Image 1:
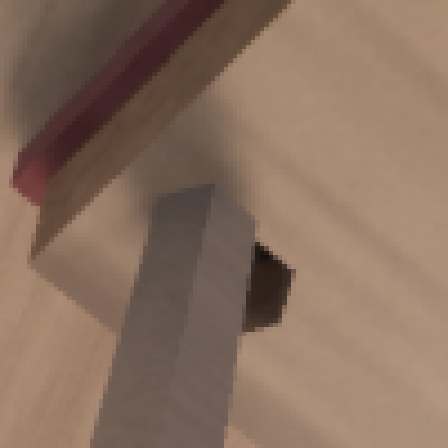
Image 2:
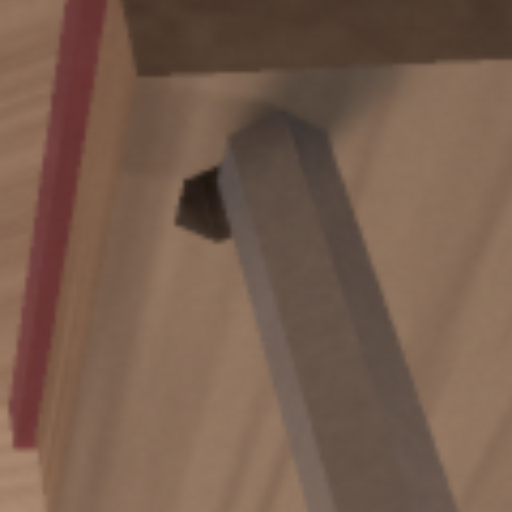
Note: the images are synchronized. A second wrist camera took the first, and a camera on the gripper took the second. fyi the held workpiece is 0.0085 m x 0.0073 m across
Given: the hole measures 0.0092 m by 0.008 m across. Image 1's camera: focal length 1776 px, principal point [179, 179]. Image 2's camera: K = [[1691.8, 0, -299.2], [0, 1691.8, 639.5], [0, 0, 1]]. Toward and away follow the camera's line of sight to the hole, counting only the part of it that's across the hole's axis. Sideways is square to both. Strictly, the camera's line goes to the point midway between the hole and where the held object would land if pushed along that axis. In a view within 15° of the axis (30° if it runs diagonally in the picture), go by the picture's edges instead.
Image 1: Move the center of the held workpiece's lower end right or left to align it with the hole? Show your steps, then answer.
Tip at [202, 231], hole at [235, 287]
Gap along the axis ≈ 0.5 mm
Pushed straight in, it lands at [202, 228]
Its miss has a component of 33.9 px left
Scale that way ≈ 13.62 px/mm
Offset = 33.9 / 13.62 = 2.5 mm
Final answer: Right
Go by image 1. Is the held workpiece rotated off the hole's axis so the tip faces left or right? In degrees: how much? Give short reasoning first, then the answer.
Tip at [202, 231]
20 mm back along its center line: [173, 367]
If it were straight, that would be at [196, 381]
The difference has a component of 23.0 px left
At about 16.01 px/mm, that's 23.0 / 16.01 = 1.4 mm
Its back end leans asin(1.4 / 20) = 4° that way, so its tip points right
Final answer: Right, 4°
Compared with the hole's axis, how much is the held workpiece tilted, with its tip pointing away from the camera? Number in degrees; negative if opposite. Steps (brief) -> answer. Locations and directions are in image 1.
Tip at [202, 231]
20 mm back along its center line: [173, 367]
If it were straight, that would be at [196, 381]
The difference has a component of 12.3 px towards the camera
At about 13.57 px/mm, that's 12.3 / 13.57 = 0.9 mm
Its back end leans asin(0.9 / 20) = 3° that way, so its tip points away from the camera
Final answer: 3
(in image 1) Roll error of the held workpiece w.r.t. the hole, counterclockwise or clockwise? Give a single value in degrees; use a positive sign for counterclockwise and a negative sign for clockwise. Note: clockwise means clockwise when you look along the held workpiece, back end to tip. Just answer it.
0
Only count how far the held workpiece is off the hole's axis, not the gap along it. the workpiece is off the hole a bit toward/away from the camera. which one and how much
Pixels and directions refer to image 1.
toward, 4.9 mm
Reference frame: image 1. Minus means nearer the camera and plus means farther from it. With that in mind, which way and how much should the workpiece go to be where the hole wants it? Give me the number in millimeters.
+4.9 mm
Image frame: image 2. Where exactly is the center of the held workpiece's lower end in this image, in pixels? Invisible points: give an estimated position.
[269, 152]
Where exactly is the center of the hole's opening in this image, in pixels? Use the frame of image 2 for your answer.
[229, 200]
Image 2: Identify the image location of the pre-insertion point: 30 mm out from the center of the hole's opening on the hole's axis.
[302, 497]
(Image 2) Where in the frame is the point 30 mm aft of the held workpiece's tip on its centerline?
[355, 429]
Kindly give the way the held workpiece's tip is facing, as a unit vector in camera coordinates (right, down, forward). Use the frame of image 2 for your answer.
[0.02, -0.79, 0.62]
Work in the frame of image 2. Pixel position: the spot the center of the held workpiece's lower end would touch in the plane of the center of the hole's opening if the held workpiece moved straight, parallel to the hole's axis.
[268, 148]
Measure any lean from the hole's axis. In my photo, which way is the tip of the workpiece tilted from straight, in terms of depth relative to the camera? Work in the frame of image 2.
Away from the camera
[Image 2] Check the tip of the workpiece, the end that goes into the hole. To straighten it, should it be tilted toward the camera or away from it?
Toward the camera
